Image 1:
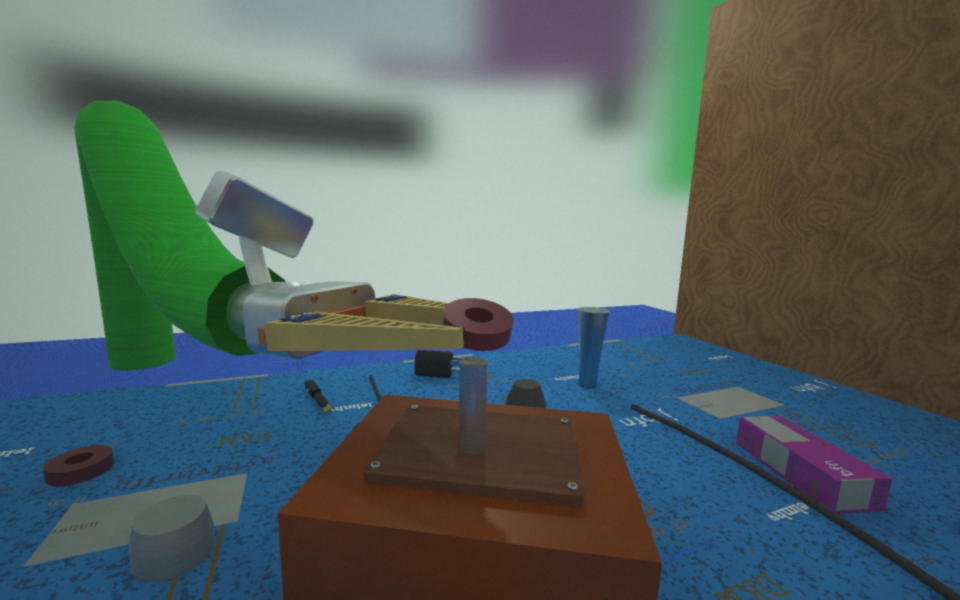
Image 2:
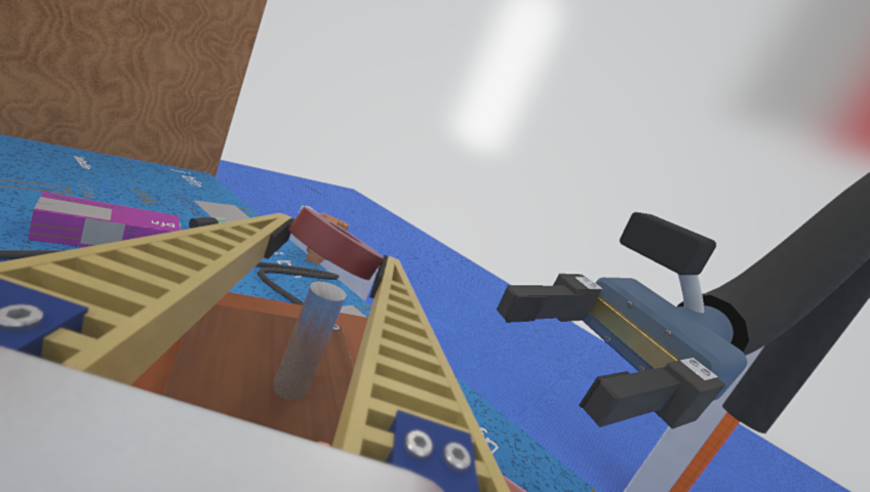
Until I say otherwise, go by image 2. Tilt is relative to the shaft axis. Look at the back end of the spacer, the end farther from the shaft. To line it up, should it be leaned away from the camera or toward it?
Toward it

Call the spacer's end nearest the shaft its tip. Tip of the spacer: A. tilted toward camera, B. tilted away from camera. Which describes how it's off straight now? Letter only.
A

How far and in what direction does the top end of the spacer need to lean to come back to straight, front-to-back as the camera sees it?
13° toward the camera

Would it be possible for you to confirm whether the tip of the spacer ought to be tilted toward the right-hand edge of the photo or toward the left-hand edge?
It ought to be tilted toward the right-hand edge.

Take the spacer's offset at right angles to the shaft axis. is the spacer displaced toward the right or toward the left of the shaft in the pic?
toward the left

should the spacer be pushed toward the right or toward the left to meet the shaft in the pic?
toward the right

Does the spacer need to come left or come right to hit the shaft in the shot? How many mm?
Right, 4.6 mm

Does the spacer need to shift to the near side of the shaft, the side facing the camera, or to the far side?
far
